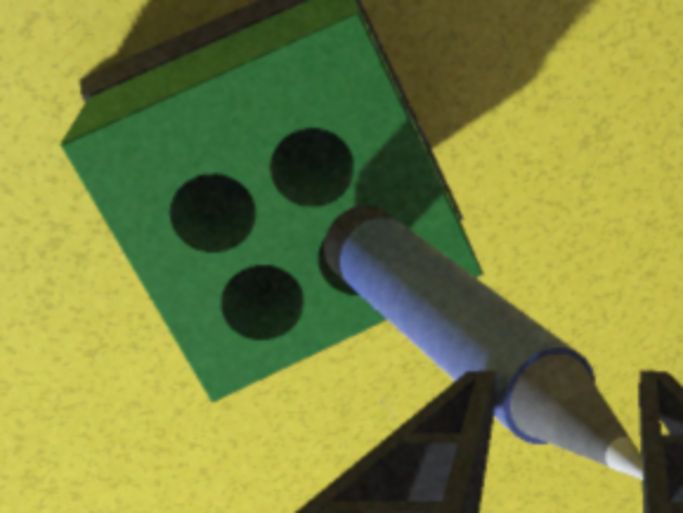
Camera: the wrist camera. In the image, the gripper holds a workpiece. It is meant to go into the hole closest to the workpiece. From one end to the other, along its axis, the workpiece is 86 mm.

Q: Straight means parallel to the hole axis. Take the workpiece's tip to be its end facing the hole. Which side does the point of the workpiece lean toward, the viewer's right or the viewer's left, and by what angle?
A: The viewer's left, 16°

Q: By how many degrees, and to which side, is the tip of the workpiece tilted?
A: 16° to the left

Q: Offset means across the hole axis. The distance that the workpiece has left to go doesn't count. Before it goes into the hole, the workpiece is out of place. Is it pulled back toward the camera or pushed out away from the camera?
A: Pulled back

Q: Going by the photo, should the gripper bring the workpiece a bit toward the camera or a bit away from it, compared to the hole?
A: A bit away from the camera, 3.9 mm.
